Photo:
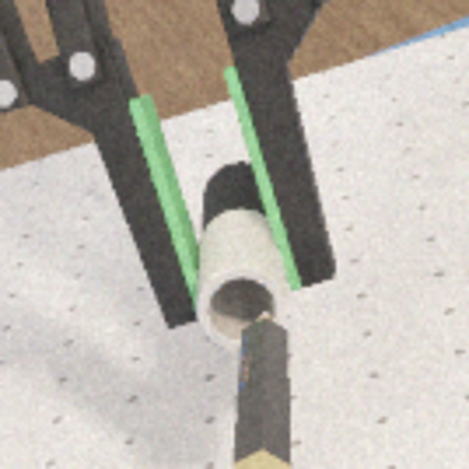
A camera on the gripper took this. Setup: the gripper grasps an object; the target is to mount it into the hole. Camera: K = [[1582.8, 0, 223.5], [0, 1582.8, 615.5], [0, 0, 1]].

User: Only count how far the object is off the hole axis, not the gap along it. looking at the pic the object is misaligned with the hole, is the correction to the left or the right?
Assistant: to the left
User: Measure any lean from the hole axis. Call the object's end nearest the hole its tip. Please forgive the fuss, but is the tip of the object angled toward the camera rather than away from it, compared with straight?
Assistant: No
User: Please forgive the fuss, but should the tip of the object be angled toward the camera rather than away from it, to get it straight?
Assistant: Yes
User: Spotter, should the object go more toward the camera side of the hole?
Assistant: No
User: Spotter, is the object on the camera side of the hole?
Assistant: Yes
